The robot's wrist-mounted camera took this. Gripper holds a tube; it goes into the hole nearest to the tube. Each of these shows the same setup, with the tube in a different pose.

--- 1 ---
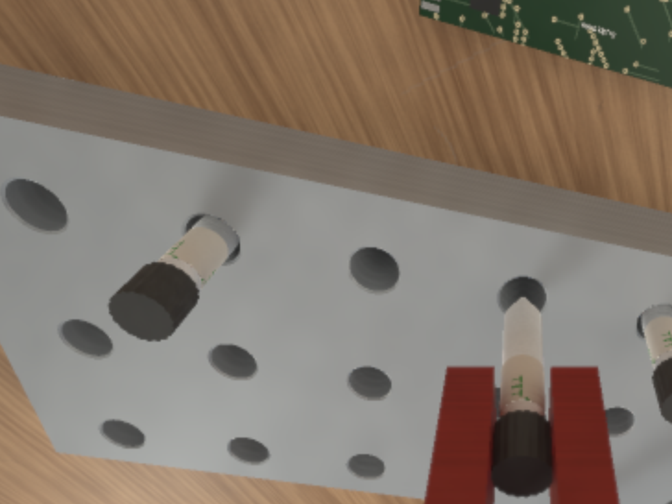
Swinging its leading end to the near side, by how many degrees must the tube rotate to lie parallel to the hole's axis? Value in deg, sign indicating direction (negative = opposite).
0
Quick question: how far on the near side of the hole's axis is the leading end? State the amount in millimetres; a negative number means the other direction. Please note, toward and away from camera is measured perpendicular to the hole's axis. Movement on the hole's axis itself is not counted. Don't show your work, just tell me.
0.0
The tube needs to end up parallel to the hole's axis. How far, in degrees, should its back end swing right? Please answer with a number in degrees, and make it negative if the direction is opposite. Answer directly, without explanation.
0
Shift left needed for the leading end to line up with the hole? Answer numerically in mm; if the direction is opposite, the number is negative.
0.0
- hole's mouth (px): (522, 299)

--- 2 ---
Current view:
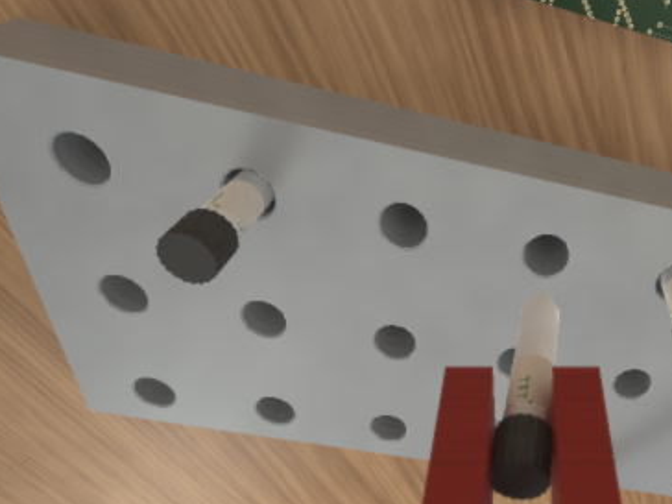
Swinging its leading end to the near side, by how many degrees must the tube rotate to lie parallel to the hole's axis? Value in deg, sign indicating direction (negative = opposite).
-3
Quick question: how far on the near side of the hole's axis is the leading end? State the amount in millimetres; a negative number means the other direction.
-3.6
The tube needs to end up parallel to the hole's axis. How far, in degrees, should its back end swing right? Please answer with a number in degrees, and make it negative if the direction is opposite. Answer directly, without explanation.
5
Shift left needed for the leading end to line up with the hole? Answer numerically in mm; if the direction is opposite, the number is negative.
-1.0
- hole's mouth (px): (546, 256)
